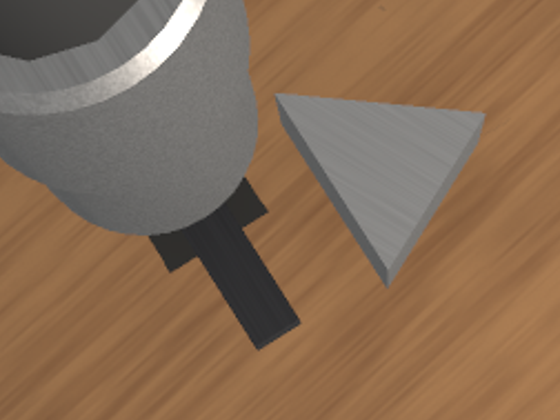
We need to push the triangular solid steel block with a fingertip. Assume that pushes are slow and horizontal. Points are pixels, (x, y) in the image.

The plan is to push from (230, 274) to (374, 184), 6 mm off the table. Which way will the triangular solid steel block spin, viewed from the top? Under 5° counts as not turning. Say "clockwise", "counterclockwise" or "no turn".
no turn
